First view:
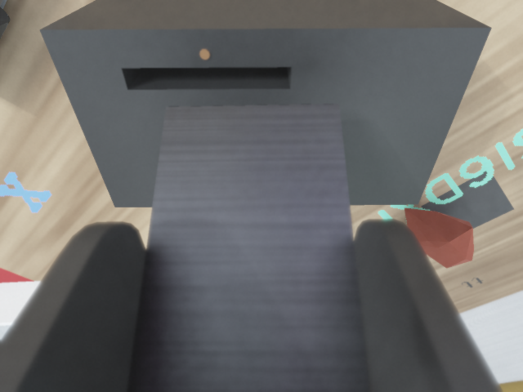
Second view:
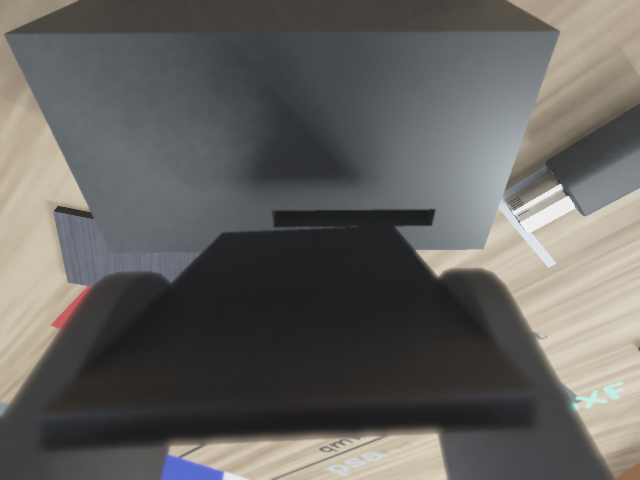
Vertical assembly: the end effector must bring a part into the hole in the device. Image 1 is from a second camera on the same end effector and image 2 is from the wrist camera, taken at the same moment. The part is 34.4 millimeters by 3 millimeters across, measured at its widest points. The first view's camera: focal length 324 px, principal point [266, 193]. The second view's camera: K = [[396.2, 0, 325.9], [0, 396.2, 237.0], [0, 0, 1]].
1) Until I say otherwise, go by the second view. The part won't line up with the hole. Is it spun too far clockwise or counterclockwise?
It's spun 2° too far counterclockwise.
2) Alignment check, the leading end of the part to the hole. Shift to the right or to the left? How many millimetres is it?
10 mm right
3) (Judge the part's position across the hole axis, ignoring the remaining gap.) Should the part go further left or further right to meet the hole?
right
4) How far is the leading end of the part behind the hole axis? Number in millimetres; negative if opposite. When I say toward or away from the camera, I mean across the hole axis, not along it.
-3
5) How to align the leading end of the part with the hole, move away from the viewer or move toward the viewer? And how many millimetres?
3 mm away
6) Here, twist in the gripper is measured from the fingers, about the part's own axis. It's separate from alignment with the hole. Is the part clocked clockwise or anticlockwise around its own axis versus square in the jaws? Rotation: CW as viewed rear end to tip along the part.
Anticlockwise
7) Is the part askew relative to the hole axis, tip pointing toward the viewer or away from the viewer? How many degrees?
27 degrees away
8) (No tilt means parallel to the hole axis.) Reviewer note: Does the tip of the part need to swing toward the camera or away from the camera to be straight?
The tip needs to swing 27° toward the camera.
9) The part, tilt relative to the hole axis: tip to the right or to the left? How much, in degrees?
2 degrees left
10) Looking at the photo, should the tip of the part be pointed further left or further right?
It should be pointed further right.
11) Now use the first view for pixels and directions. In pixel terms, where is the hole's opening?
[207, 78]
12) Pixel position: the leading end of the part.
[252, 109]
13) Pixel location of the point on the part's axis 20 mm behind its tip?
[251, 201]
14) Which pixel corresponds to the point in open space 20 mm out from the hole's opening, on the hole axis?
[193, 123]
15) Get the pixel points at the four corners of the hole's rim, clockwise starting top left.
[121, 68], [291, 67], [290, 88], [127, 89]
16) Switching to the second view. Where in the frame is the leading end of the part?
[308, 235]
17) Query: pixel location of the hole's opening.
[353, 218]
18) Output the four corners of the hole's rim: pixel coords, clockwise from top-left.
[271, 210], [435, 209], [432, 225], [273, 227]
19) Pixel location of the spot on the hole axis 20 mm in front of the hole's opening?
[360, 284]
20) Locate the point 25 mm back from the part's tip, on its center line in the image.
[304, 277]
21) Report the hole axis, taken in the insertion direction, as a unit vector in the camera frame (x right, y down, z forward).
[-0.01, -0.66, 0.75]
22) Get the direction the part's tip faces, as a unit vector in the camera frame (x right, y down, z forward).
[-0.02, -0.24, 0.97]
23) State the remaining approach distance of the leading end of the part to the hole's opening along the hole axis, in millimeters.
9 mm
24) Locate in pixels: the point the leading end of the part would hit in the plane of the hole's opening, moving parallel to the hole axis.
[309, 208]
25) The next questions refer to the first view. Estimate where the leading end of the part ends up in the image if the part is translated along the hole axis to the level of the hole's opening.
[253, 90]
